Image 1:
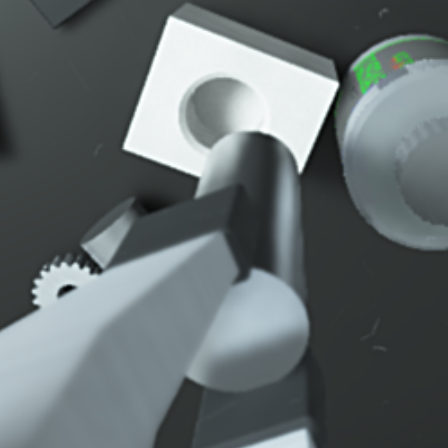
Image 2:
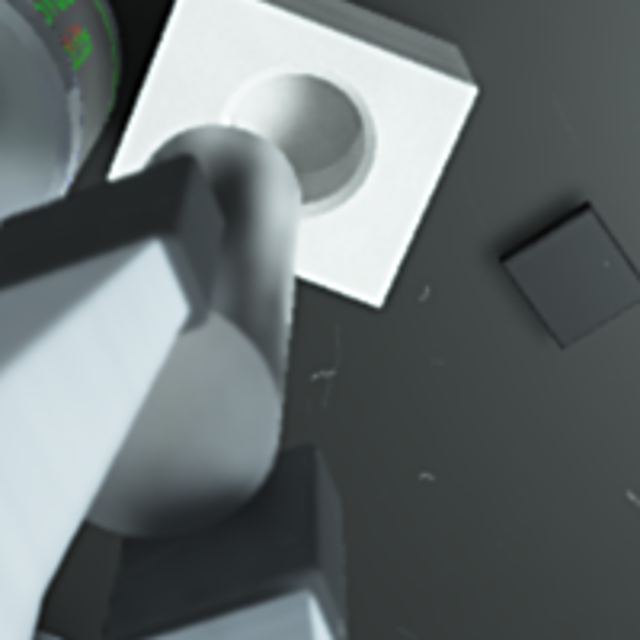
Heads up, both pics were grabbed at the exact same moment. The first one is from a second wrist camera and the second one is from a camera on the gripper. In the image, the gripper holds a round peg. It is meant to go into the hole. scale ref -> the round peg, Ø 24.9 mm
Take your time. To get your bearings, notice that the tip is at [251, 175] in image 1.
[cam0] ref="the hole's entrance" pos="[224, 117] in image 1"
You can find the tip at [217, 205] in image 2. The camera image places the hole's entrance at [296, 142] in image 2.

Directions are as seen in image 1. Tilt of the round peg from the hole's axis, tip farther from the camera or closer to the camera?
closer

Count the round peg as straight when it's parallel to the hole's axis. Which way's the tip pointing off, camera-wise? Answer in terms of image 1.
Toward the camera.

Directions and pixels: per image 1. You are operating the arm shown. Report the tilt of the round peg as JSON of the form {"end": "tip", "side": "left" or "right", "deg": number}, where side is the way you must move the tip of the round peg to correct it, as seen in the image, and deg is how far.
{"end": "tip", "side": "right", "deg": 2}

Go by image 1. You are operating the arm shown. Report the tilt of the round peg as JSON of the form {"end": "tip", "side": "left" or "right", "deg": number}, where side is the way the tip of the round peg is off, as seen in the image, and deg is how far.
{"end": "tip", "side": "left", "deg": 2}

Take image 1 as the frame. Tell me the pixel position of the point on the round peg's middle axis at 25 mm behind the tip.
[246, 218]

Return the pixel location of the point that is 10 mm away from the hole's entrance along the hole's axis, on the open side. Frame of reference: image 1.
[221, 126]

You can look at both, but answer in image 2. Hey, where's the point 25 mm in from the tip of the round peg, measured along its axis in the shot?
[198, 264]

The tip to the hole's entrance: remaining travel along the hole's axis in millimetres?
42.7 mm

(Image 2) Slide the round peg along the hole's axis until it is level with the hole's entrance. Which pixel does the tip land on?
[236, 124]

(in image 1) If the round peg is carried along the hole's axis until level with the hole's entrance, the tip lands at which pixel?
[259, 127]

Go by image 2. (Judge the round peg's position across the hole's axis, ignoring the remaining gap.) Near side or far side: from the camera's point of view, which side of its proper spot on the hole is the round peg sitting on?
Near side

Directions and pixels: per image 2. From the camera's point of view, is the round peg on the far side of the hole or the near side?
The near side
